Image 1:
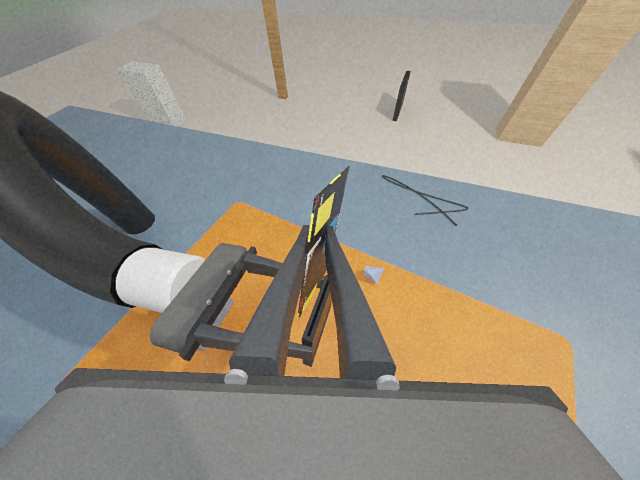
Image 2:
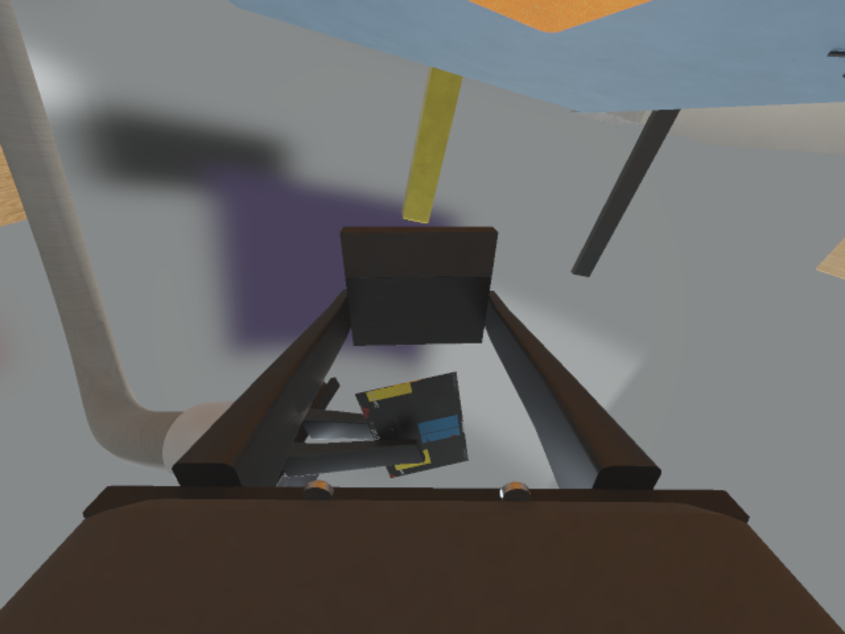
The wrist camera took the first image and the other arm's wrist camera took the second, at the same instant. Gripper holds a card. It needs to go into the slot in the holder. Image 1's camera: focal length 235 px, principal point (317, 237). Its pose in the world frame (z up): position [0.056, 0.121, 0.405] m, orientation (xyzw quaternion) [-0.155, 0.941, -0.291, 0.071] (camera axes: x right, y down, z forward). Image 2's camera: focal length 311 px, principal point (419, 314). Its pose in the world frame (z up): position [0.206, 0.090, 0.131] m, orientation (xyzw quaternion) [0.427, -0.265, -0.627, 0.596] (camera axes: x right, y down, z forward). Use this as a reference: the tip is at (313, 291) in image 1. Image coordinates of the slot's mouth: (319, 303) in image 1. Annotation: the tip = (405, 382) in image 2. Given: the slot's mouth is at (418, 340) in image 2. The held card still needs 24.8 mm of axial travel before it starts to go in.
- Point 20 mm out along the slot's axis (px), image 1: (320, 290)
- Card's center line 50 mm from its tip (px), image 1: (324, 235)
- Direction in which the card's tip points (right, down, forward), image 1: [-0.14, 0.81, 0.57]
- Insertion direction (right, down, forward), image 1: [-0.03, 0.72, 0.69]
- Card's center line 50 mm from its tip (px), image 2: (421, 438)
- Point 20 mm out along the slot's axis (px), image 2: (417, 371)
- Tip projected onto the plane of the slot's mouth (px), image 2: (405, 344)
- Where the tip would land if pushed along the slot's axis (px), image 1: (313, 309)

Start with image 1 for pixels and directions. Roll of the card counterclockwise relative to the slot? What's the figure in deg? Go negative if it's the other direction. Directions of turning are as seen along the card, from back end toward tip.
-5

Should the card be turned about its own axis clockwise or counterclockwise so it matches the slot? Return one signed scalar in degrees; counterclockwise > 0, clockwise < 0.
5

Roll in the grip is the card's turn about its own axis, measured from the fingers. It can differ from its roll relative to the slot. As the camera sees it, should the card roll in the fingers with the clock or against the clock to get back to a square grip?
against the clock

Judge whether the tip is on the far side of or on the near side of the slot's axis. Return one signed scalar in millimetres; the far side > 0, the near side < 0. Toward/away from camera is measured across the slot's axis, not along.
-5.1

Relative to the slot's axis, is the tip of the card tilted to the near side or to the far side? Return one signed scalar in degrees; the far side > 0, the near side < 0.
-9

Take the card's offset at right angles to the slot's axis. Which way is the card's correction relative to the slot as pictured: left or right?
Right

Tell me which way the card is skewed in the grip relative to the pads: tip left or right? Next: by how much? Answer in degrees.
Left, 6°

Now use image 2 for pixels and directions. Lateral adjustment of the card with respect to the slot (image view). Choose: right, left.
Right

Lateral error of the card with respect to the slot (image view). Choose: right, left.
Left
